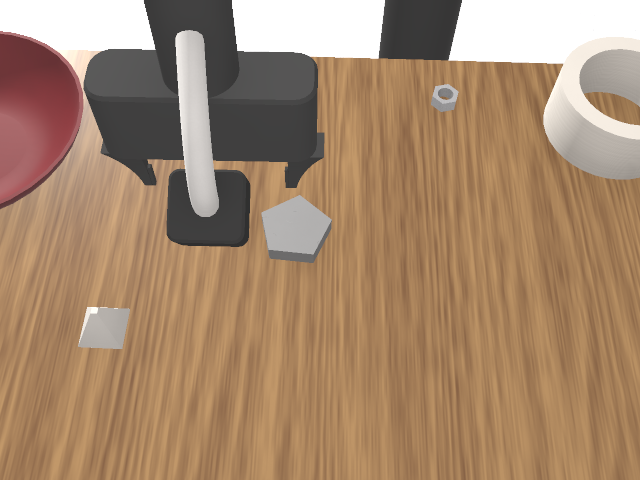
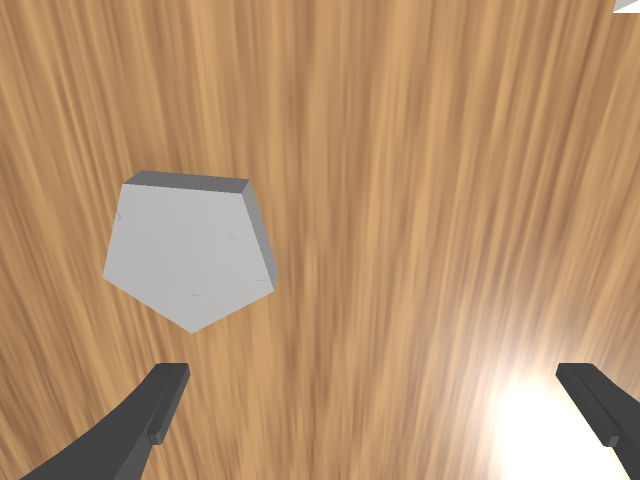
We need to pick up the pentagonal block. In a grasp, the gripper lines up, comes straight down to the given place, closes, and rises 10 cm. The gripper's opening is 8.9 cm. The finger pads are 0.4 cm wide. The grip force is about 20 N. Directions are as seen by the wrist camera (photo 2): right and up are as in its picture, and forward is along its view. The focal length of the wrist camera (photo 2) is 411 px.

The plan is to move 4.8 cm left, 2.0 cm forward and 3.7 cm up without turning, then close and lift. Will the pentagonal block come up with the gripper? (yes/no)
yes
